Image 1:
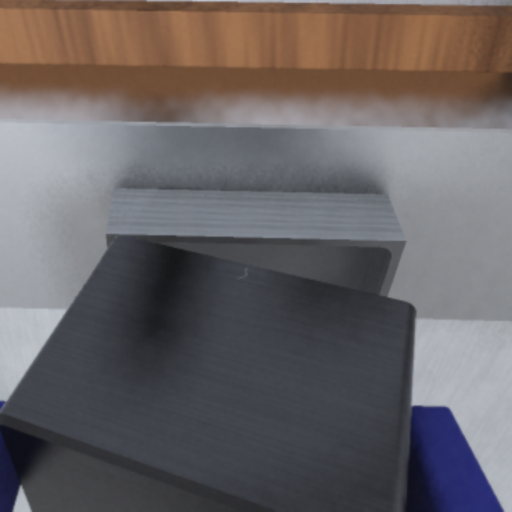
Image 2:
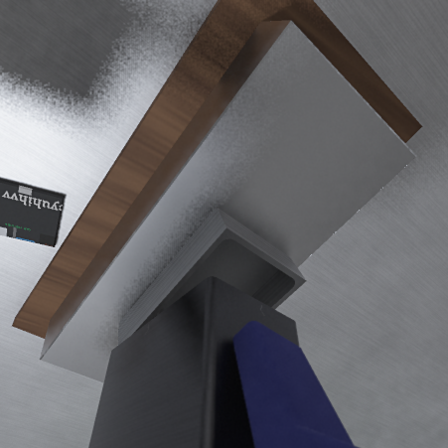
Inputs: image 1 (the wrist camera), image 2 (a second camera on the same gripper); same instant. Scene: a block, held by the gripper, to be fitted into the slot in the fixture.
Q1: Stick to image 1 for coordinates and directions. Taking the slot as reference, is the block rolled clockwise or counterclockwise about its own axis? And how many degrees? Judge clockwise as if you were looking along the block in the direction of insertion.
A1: Counterclockwise, 2 degrees
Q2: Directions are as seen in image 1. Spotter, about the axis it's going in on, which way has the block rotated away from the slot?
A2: Counterclockwise
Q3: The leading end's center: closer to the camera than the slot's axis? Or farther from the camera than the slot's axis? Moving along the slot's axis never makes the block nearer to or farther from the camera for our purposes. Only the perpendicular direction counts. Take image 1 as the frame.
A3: Closer
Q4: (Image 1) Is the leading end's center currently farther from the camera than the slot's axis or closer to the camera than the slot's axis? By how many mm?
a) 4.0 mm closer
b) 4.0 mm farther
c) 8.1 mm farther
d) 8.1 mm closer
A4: d
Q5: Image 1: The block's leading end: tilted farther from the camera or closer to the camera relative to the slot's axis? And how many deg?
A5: Farther, 3 degrees
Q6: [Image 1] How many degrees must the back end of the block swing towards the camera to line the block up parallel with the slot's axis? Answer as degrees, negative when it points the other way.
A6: -3
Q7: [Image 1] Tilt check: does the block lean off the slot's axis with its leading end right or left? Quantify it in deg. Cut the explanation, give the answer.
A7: Right, 18 degrees
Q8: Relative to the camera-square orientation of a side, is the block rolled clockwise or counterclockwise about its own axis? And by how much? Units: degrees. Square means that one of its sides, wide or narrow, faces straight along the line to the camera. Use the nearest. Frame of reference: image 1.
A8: Counterclockwise, 9 degrees
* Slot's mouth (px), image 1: [248, 296]
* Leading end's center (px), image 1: [251, 319]
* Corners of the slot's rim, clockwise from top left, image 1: [115, 240], [394, 247], [363, 345], [124, 338]
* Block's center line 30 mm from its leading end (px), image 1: [199, 472]
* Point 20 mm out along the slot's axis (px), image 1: [255, 381]
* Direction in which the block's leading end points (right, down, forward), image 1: [0.34, -0.57, 0.75]
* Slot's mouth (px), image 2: [207, 317]
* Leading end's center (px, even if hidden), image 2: [193, 336]
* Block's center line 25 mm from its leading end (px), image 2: [187, 424]
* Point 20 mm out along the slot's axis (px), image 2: [220, 365]
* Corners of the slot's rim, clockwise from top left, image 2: [227, 235], [298, 282], [193, 378], [124, 349]
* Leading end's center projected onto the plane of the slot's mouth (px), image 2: [187, 309]
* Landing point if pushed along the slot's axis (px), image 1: [247, 270]
